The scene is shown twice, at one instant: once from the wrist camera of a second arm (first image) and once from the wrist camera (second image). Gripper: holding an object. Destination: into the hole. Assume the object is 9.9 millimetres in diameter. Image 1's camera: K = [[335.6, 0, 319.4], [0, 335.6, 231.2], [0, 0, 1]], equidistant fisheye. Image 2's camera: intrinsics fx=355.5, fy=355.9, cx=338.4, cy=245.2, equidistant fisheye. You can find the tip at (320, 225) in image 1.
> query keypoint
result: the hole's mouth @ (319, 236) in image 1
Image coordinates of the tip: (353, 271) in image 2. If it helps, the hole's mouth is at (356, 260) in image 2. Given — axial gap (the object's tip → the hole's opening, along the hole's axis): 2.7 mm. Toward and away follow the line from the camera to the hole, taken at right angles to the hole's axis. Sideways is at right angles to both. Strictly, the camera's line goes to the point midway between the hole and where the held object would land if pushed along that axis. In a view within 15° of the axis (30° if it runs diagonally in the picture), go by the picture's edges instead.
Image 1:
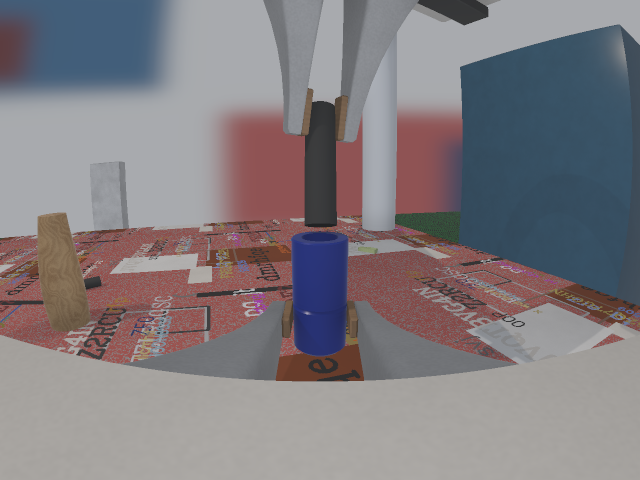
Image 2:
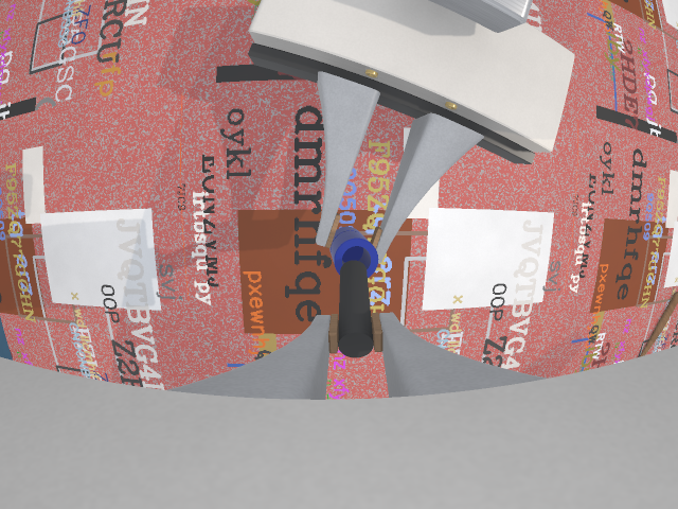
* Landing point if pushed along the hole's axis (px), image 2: (352, 270)
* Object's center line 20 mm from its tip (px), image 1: (320, 162)
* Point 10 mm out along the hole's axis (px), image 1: (319, 203)

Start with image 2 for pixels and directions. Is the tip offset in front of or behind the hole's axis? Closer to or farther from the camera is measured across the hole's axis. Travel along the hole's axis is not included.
Behind
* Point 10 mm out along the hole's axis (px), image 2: (360, 266)
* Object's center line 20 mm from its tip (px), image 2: (354, 304)

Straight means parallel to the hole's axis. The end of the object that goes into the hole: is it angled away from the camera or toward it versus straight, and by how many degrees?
Toward the camera, 13°
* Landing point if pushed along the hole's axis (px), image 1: (320, 234)
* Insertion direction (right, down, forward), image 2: [-0.08, -0.18, 0.98]
